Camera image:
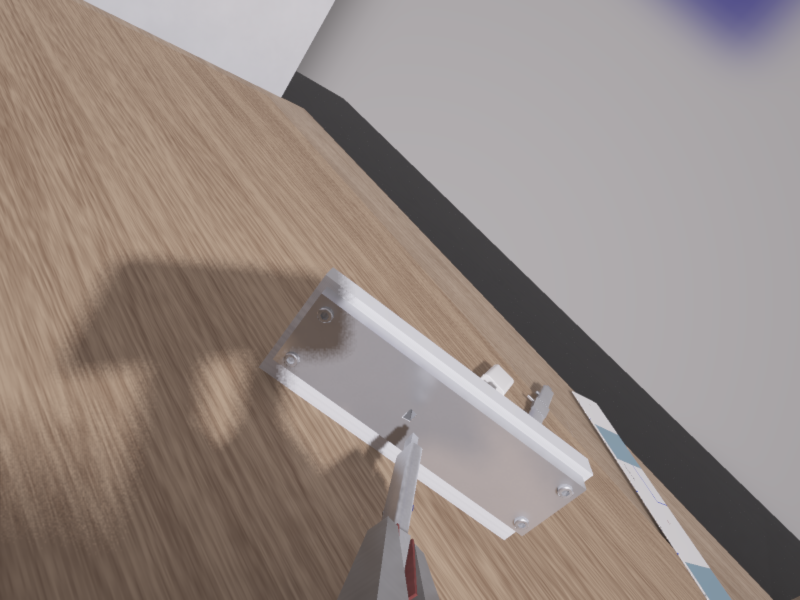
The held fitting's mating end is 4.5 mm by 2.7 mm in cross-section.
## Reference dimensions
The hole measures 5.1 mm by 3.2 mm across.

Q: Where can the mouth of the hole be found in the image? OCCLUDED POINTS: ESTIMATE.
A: (409, 415)
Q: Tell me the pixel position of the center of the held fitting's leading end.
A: (412, 438)
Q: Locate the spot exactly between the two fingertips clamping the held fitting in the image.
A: (395, 538)
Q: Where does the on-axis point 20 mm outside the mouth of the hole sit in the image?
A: (402, 452)
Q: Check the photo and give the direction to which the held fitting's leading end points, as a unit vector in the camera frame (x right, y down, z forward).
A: [0.17, -0.41, 0.90]
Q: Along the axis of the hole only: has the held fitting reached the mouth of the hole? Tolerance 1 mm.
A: No
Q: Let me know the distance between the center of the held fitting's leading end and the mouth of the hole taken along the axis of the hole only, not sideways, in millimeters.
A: 11.0 mm
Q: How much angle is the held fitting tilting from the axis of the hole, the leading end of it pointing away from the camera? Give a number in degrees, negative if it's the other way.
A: -2
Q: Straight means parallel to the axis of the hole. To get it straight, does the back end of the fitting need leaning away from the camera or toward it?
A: Toward the camera
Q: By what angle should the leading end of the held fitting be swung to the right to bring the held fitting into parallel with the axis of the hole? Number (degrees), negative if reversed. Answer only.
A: -1
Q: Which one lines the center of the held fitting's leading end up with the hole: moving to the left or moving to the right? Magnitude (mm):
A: Left, 2.4 mm
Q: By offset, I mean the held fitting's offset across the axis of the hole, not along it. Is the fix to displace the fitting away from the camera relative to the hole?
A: No
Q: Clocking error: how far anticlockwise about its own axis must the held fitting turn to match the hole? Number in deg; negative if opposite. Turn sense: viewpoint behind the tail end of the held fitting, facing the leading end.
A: -1
